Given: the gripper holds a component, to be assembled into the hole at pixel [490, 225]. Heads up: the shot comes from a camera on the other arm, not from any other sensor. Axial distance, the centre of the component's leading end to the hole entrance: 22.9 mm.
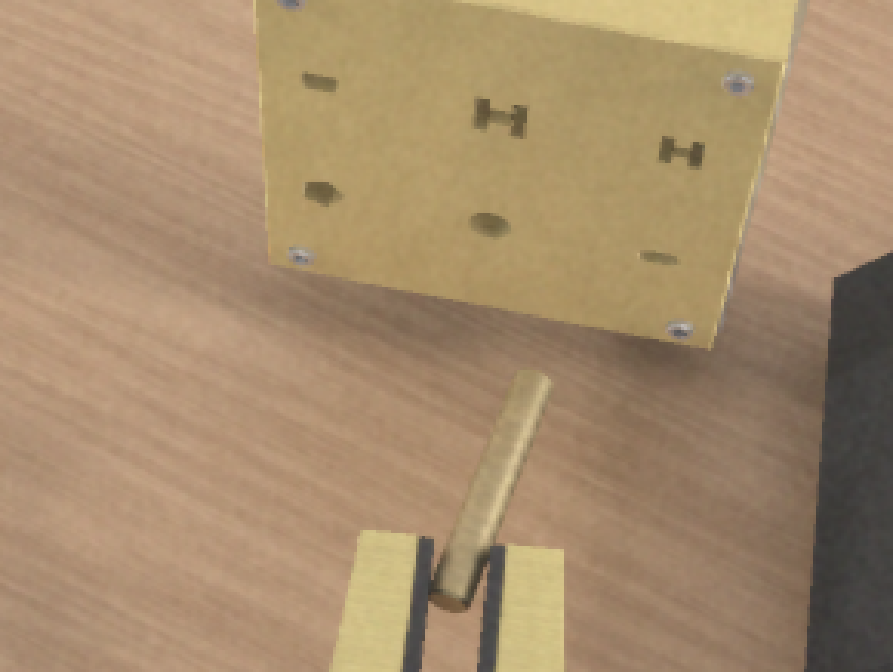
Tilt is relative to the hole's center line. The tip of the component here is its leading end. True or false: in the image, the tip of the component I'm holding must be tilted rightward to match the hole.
False

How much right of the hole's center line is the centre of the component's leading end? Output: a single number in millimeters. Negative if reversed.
11.1

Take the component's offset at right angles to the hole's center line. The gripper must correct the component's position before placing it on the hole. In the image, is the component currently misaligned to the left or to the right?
To the right
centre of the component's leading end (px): [534, 379]
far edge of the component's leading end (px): [532, 387]
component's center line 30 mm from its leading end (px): [462, 564]
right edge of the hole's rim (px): [511, 230]
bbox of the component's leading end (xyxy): [517, 368, 552, 389]
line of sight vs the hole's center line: 56°
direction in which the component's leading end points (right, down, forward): [0.31, -0.76, 0.57]
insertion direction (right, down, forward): [0.17, -0.80, 0.58]
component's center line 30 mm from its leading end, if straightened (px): [493, 572]
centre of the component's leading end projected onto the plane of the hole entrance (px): [563, 245]
